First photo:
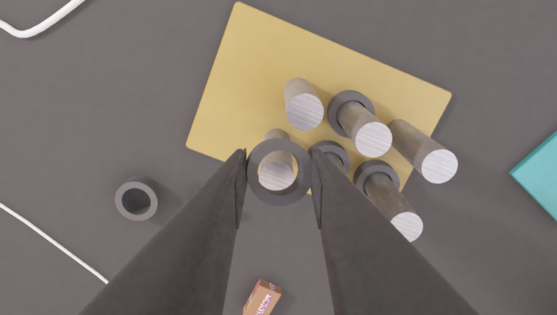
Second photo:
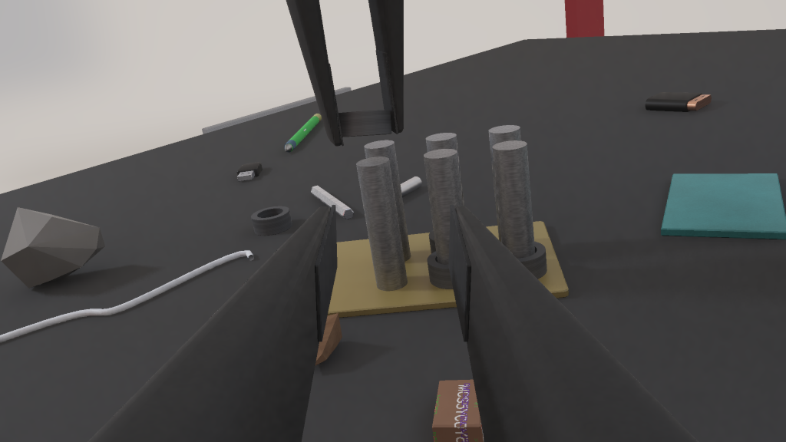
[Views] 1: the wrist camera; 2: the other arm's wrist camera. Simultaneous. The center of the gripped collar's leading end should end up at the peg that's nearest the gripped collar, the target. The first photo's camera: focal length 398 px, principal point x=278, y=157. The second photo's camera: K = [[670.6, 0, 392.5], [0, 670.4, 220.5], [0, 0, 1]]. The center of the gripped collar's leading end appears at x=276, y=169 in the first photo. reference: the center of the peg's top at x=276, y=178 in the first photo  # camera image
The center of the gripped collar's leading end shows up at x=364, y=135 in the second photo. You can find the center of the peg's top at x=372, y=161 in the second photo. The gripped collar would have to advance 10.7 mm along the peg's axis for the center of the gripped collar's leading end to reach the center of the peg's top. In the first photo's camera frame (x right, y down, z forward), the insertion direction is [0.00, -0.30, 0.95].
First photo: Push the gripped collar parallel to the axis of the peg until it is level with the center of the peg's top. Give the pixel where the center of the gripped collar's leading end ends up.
x=276, y=161

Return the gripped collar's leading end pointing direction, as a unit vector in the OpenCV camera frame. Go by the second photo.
[0.06, 0.99, 0.13]

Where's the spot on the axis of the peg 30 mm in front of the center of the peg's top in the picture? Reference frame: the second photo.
x=362, y=96

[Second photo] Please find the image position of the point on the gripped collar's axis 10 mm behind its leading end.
x=363, y=114

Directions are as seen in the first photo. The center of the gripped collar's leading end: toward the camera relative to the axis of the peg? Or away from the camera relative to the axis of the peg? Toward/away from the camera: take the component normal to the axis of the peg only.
toward

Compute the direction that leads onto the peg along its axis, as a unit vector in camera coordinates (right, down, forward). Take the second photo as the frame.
[0.14, 0.93, 0.35]

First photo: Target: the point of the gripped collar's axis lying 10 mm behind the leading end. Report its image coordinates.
x=280, y=172

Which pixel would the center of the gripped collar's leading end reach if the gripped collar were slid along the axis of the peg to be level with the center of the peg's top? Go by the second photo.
x=368, y=157

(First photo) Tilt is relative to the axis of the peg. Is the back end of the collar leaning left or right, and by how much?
Right, 8°

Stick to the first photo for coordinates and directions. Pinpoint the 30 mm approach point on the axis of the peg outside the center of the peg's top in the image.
x=276, y=207

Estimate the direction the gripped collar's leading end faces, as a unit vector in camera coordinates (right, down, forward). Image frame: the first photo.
[-0.14, -0.10, 0.98]

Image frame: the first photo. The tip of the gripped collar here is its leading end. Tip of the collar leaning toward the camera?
No
